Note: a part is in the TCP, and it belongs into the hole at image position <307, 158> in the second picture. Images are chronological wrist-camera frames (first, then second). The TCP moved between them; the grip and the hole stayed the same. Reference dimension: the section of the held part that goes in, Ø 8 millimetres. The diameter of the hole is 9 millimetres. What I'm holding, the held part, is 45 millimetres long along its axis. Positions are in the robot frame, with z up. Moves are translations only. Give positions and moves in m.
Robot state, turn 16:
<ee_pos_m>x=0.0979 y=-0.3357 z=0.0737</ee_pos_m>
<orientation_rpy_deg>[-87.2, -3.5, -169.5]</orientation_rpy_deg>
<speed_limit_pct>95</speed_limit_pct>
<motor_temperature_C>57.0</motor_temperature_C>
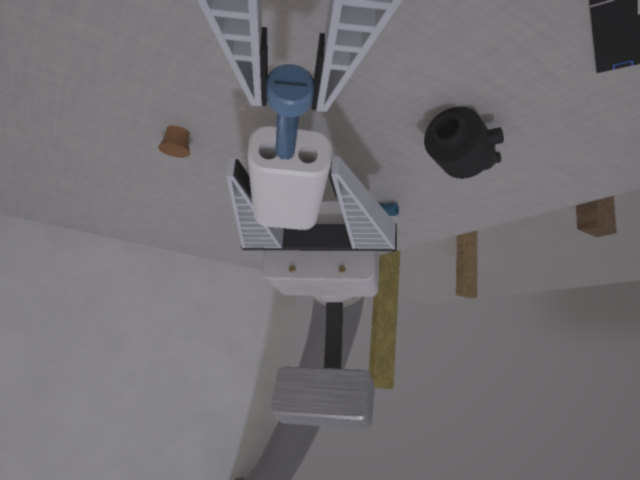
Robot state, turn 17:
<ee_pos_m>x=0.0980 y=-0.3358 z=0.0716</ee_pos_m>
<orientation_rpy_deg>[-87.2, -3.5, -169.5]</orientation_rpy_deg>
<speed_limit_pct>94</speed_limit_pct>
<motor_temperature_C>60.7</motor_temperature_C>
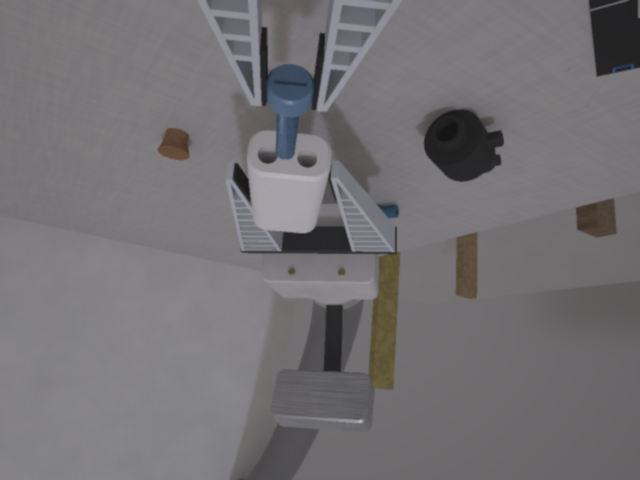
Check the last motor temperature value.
60.7 C
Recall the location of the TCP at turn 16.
x=0.0979 y=-0.3357 z=0.0737
